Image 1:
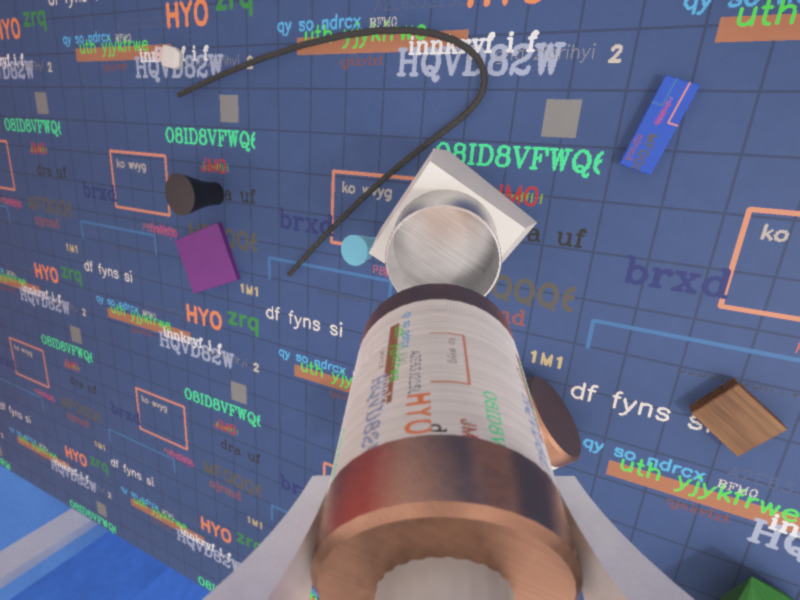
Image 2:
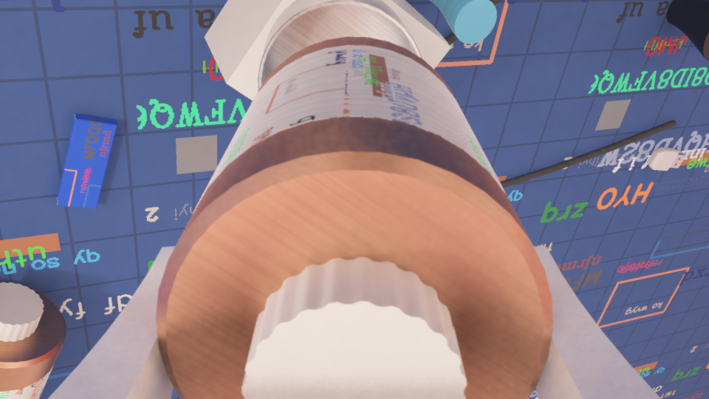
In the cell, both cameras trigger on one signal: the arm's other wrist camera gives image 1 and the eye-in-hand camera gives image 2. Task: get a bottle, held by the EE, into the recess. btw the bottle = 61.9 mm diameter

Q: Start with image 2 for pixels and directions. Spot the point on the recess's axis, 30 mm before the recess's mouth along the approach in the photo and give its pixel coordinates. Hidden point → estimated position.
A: (346, 110)
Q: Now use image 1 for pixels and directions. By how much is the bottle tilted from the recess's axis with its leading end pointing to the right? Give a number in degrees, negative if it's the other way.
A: -4
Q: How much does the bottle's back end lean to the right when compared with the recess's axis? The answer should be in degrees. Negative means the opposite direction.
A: 4
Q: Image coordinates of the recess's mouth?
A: (442, 262)
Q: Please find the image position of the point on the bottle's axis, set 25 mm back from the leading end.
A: (437, 387)
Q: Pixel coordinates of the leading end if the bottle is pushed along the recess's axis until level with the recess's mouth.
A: (442, 270)
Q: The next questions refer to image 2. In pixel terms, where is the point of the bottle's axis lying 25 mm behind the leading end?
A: (354, 177)
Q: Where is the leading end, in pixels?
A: (354, 145)
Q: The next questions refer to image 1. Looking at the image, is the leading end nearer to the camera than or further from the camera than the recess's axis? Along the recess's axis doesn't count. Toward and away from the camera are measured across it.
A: Further
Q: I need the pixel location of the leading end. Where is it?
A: (436, 346)
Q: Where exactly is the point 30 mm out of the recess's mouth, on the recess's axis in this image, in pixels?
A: (440, 285)
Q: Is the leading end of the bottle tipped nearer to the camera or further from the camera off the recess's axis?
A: Nearer
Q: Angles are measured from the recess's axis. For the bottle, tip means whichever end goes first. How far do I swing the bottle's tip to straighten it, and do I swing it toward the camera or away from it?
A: 2°, away from the camera
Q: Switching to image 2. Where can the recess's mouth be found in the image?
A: (342, 86)
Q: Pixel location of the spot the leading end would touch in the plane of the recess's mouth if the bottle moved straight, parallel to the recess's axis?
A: (342, 74)
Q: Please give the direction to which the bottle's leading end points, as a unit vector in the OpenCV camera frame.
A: [0.00, -0.40, 0.92]
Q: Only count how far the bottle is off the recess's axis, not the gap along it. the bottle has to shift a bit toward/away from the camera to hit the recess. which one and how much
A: away, 5.0 mm
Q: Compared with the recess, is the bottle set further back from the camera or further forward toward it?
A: Further forward
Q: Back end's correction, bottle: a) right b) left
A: a
